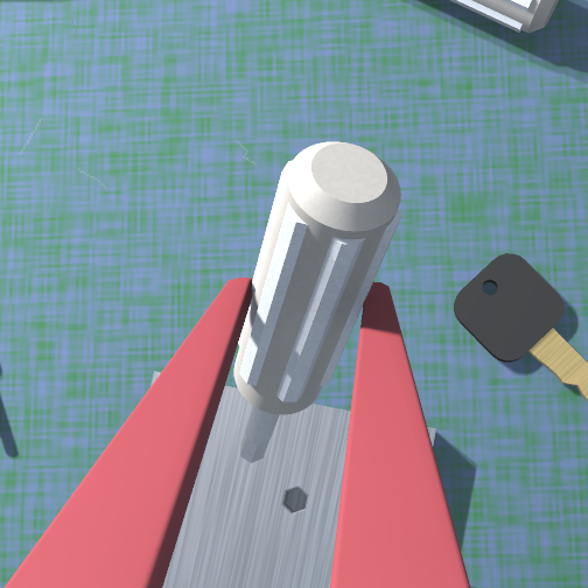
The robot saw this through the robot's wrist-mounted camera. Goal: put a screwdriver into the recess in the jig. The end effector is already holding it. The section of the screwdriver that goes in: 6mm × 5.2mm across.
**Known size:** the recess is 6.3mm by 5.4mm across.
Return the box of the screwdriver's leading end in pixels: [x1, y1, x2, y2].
[239, 440, 263, 463]
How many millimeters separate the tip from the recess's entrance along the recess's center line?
Hard to tell when looking along the axis: about 13 to 40 mm. A side view would help.
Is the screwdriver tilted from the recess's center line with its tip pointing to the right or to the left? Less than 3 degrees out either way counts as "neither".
left
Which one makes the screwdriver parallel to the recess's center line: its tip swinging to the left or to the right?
right
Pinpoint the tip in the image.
x=251, y=451
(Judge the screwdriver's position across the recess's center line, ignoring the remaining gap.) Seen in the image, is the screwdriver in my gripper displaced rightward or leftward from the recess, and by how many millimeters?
Leftward, 7.8 mm
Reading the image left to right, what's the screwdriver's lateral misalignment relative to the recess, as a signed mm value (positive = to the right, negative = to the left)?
-7.8 mm
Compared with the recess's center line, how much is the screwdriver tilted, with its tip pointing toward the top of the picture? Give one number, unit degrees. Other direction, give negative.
-24
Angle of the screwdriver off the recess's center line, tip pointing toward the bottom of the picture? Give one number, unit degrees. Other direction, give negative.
24
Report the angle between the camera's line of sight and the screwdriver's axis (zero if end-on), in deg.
27
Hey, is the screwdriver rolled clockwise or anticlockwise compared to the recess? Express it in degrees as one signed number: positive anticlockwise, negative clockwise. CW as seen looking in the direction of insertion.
9
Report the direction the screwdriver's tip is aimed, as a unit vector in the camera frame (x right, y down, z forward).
[-0.22, 0.55, 0.80]
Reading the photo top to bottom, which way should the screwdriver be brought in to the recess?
Toward the bottom
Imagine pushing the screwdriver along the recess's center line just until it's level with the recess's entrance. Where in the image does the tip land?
x=264, y=454
